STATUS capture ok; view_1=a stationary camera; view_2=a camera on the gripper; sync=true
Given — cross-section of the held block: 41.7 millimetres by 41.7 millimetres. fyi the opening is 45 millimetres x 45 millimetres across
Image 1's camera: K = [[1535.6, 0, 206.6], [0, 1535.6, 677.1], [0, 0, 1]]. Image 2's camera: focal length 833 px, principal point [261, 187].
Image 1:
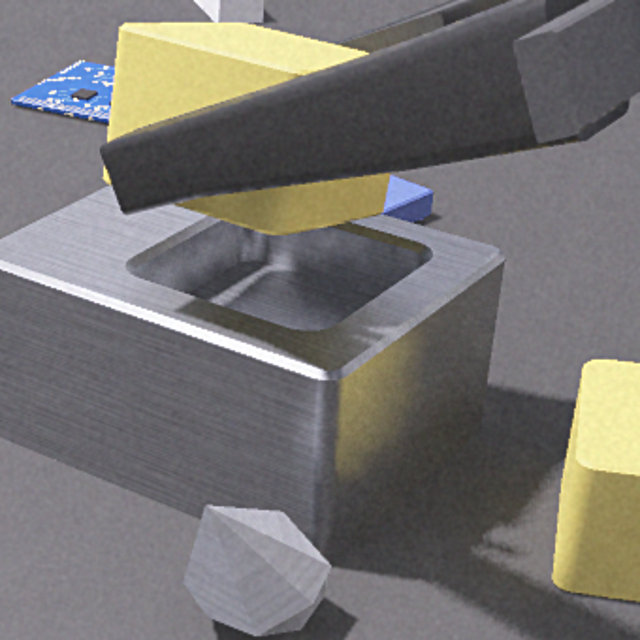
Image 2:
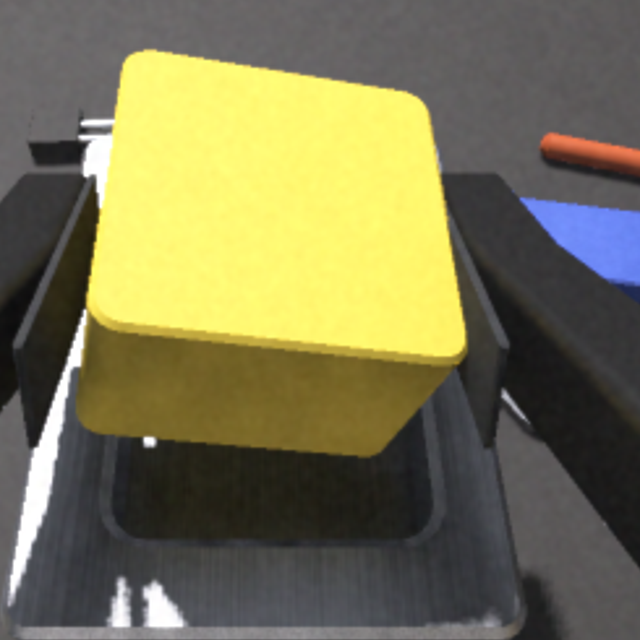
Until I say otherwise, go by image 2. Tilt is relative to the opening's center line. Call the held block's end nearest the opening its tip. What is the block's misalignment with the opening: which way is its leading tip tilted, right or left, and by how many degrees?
Left, 12.5 degrees
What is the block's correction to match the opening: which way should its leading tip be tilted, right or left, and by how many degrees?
Right, 12.5 degrees
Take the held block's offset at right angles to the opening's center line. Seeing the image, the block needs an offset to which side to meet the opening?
The right
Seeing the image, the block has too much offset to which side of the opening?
The left
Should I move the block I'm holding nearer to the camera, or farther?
I should move it nearer.
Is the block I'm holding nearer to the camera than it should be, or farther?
It's farther than it should be.
